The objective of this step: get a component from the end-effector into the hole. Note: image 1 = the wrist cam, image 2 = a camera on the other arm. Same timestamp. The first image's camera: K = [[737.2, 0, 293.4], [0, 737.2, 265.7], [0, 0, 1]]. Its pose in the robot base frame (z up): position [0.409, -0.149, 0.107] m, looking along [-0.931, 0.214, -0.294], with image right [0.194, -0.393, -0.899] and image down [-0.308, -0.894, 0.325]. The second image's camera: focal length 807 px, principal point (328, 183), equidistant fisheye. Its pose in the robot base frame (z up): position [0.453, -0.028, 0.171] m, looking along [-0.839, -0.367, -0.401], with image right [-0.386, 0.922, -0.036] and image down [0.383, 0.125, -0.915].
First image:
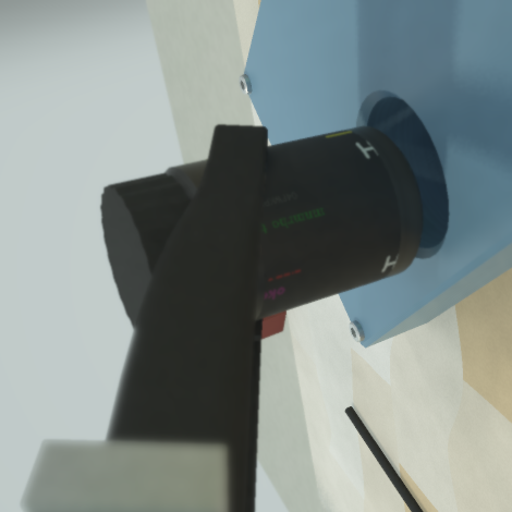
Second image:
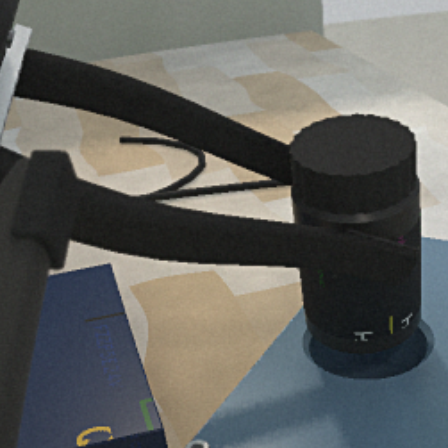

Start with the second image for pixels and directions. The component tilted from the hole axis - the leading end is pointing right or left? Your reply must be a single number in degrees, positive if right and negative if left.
1.7

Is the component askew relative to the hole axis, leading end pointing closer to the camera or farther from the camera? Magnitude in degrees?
Farther, 8.1°

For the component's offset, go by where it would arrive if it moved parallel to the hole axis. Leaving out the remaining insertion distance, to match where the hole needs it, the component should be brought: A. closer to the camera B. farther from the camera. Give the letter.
A

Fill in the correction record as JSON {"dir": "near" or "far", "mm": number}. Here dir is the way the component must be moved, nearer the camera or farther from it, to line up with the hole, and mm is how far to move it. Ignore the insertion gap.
{"dir": "near", "mm": 4.7}

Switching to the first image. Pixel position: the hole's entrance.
(398, 176)

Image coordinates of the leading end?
(381, 200)

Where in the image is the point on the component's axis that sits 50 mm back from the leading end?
(188, 251)

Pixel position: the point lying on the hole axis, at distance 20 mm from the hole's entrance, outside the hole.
(324, 201)

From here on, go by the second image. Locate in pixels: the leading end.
(363, 318)

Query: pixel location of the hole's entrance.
(368, 339)

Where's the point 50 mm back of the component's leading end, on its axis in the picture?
(355, 184)

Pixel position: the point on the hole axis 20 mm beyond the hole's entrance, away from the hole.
(367, 285)

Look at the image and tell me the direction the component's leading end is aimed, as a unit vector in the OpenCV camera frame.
[0.07, 0.85, 0.52]

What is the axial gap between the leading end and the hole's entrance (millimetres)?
4.9 mm

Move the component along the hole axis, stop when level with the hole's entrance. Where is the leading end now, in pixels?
(363, 331)

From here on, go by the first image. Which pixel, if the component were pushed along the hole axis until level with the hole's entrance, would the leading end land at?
(398, 194)
